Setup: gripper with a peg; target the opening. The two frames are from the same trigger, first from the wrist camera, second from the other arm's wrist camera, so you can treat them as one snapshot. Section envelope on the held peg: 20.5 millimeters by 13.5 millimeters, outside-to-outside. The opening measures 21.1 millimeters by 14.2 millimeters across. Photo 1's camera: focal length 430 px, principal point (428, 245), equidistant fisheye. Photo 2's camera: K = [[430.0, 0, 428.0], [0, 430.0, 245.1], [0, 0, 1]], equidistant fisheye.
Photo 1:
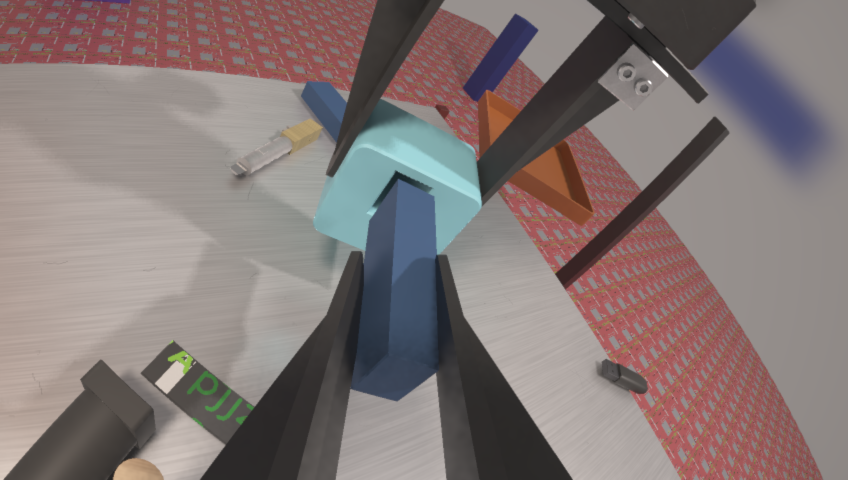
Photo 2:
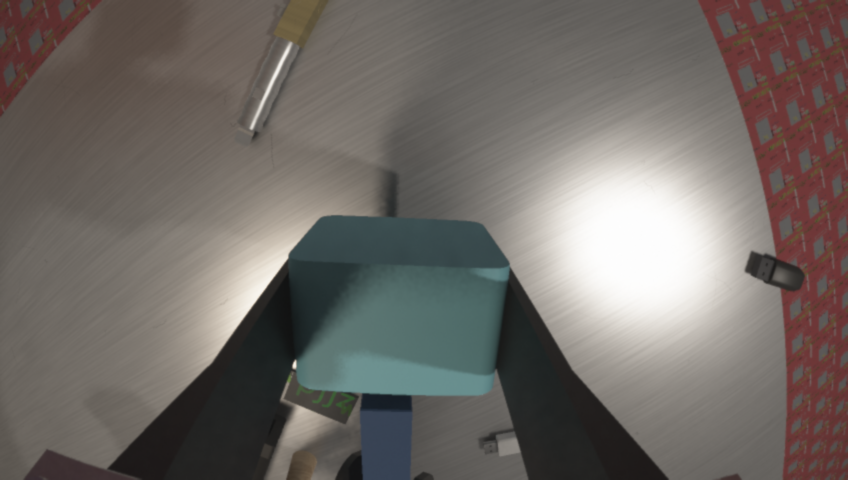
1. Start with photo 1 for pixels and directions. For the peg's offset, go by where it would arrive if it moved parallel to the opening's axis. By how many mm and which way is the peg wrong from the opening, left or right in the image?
0.8 mm right
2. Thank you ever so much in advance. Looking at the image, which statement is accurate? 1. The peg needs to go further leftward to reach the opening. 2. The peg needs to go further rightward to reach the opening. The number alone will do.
1
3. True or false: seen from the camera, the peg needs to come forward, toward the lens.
False
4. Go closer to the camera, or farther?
Farther.
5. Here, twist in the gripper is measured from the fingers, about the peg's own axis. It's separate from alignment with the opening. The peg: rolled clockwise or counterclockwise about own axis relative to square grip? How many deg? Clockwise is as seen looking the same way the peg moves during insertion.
clockwise, 27.8°
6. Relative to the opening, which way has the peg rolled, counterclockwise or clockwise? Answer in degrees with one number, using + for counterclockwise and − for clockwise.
-0.8
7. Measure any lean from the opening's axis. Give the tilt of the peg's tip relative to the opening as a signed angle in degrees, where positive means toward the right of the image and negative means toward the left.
-1.5°
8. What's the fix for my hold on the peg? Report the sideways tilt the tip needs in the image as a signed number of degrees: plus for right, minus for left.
1.5°
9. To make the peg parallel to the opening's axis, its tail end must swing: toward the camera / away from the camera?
away
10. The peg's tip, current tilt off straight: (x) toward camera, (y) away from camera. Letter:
y
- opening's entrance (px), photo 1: (399, 201)
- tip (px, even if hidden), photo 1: (400, 208)
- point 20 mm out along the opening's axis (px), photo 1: (395, 241)
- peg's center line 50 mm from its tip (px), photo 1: (395, 333)
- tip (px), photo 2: (386, 388)
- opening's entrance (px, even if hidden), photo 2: (389, 363)
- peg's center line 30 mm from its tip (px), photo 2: (387, 466)
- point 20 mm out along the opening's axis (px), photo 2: (388, 418)
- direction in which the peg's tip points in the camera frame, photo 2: [0.04, -0.97, -0.24]
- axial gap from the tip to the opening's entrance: 6.8 mm
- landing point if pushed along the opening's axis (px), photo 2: (387, 368)
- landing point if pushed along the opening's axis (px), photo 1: (402, 195)
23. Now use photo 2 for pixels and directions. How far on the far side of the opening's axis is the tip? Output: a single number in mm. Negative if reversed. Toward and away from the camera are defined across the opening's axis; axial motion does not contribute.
-2.9
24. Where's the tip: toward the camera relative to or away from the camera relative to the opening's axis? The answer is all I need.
toward
